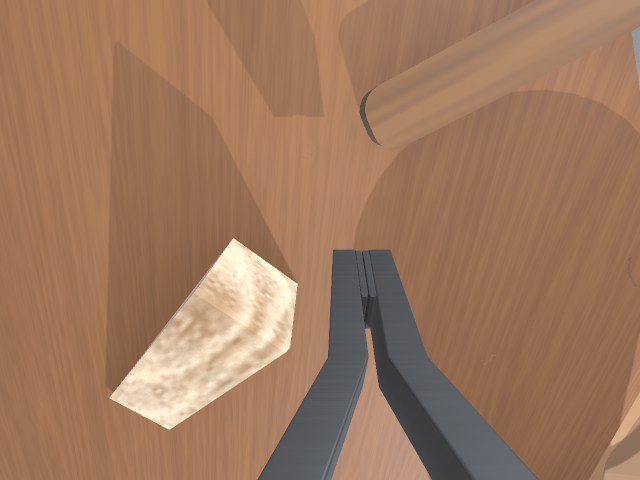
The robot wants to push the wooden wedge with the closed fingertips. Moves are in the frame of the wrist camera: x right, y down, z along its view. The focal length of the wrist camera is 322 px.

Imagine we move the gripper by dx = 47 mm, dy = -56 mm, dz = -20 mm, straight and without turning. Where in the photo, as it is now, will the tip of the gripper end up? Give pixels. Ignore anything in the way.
[597, 5]

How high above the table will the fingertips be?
30 mm

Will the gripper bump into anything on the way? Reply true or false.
false

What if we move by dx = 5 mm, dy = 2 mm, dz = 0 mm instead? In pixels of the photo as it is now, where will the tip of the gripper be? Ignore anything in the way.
[378, 276]

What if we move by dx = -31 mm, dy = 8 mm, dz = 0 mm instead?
[243, 296]

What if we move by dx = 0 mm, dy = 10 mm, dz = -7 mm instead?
[362, 309]

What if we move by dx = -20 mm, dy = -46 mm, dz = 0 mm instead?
[284, 95]

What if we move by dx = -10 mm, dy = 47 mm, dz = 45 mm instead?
[322, 373]

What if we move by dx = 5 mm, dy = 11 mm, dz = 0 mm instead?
[378, 308]
